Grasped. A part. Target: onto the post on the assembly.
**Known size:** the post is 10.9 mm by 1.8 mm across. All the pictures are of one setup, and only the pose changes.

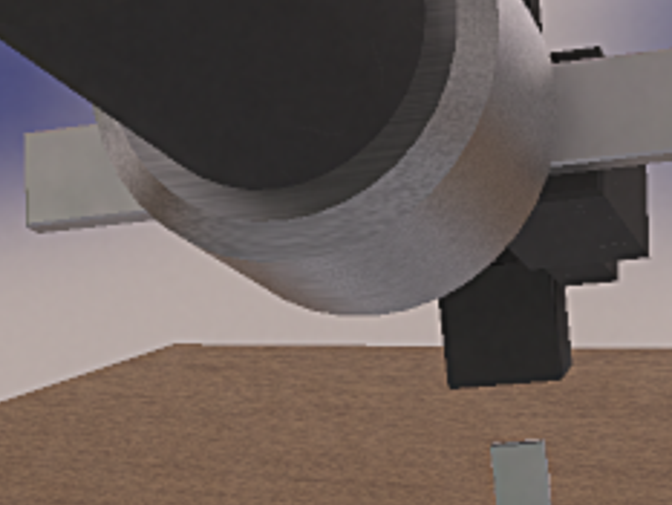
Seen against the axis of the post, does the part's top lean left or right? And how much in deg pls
0°
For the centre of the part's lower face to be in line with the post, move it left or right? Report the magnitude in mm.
0.0 mm
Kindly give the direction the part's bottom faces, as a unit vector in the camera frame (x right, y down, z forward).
[0.15, 0.94, 0.30]

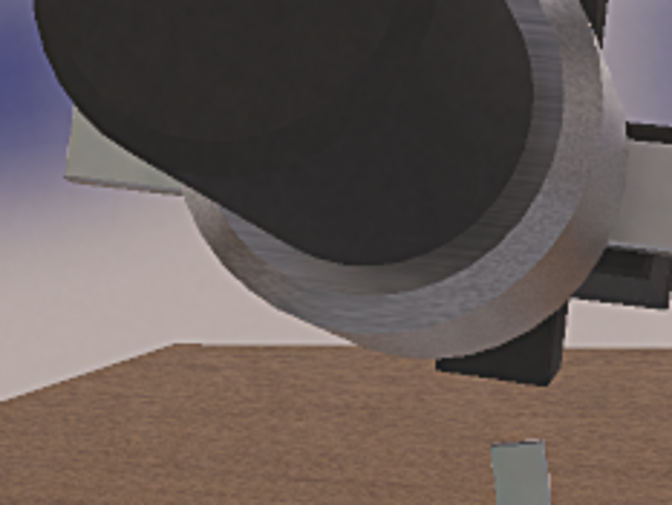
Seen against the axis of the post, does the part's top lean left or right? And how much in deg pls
Right, 12°
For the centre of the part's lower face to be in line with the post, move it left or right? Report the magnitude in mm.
Right, 2.3 mm
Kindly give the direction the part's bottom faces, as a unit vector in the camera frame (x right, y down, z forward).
[-0.04, 0.90, 0.44]

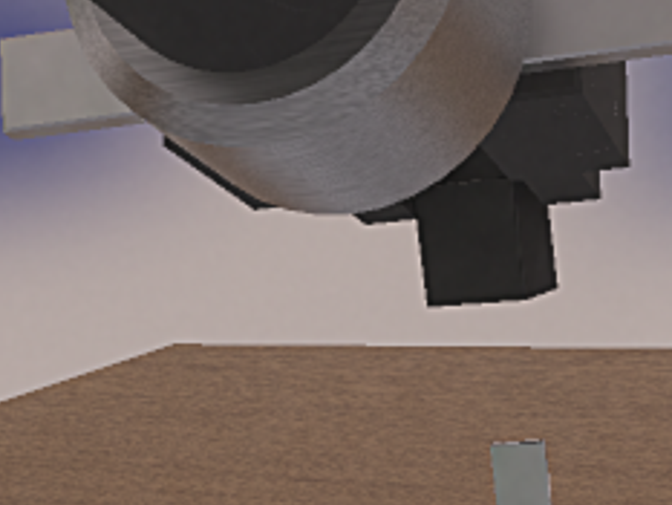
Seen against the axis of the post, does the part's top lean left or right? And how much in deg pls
Left, 1°
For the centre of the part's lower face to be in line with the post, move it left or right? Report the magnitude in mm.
Right, 2.0 mm
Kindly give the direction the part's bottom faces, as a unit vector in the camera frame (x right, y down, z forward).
[0.16, 0.95, 0.26]

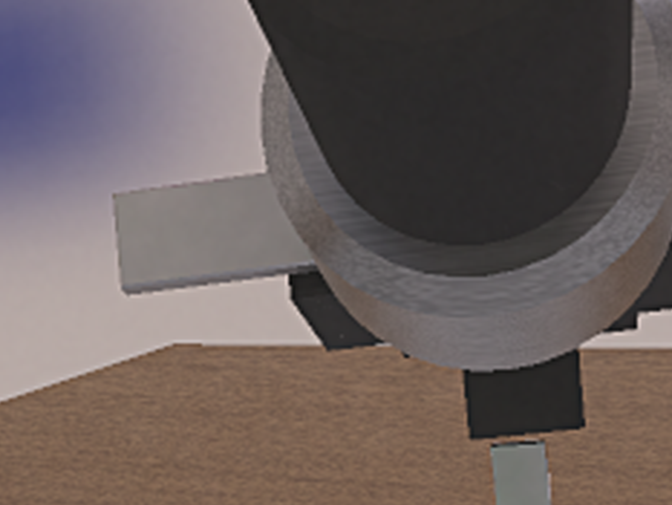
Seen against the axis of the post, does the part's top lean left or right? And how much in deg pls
Right, 1°
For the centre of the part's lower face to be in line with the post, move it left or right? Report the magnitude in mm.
Left, 2.2 mm
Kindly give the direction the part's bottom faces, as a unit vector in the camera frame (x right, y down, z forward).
[0.14, 0.94, 0.30]

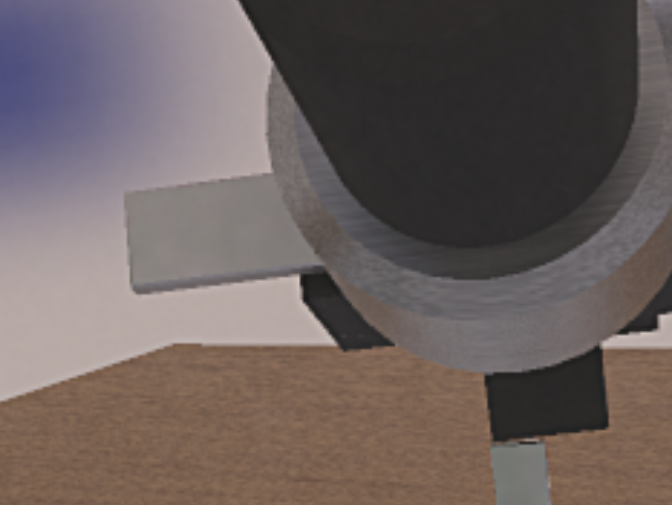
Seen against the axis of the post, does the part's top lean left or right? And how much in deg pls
Left, 1°
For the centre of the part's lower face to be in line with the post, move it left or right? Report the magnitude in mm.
Left, 6.7 mm
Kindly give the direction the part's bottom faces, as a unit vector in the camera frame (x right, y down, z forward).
[0.16, 0.94, 0.30]

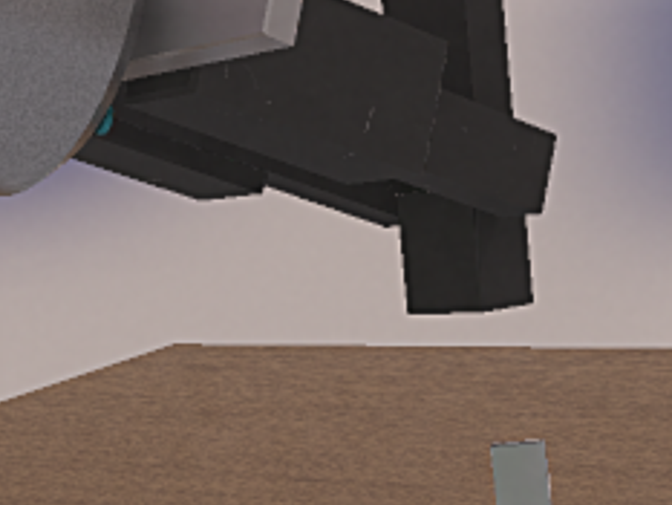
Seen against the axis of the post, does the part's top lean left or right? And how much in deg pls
Right, 1°
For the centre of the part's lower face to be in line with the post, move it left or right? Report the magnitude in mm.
Right, 6.4 mm
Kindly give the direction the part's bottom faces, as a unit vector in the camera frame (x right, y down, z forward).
[0.12, 0.97, 0.21]

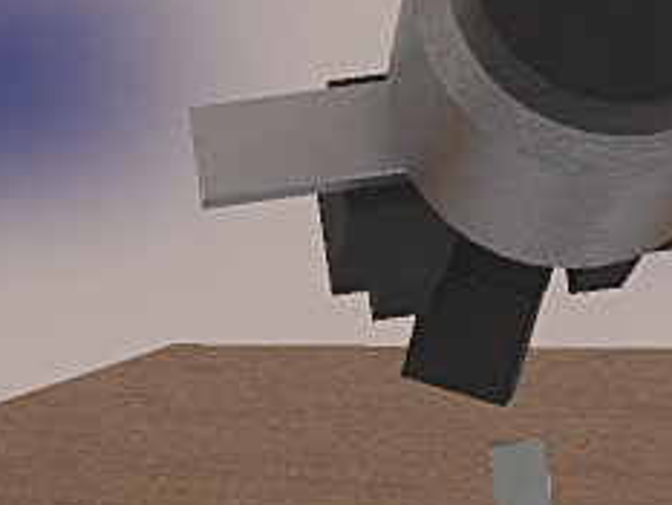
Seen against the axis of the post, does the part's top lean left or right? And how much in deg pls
Right, 21°
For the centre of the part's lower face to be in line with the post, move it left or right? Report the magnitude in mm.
Right, 10.6 mm
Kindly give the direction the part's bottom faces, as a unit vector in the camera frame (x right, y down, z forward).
[-0.21, 0.89, 0.41]

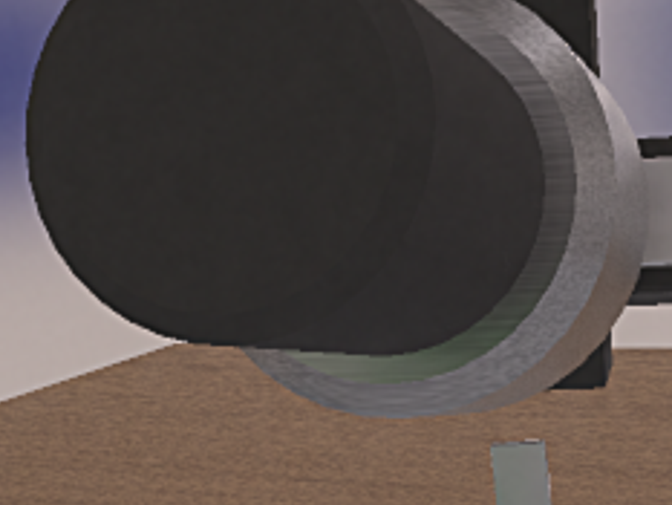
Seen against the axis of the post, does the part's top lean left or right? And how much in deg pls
Right, 2°
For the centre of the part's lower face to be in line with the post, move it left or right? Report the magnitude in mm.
Left, 7.8 mm
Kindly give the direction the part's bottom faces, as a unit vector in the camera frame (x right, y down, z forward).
[0.14, 0.88, 0.45]
